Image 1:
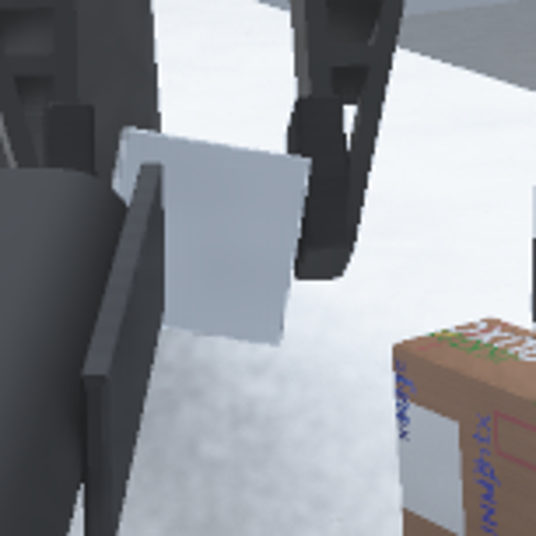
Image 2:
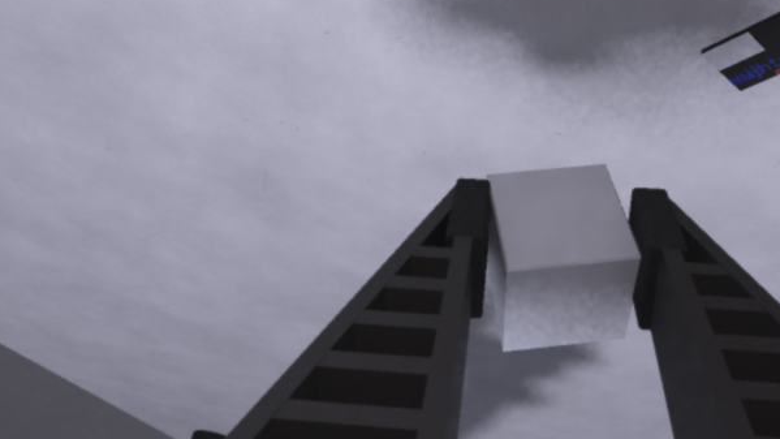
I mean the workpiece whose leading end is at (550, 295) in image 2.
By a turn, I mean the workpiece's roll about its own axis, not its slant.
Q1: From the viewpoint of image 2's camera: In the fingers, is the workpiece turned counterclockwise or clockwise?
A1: counterclockwise
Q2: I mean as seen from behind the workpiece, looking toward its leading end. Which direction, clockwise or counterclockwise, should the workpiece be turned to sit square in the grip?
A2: clockwise
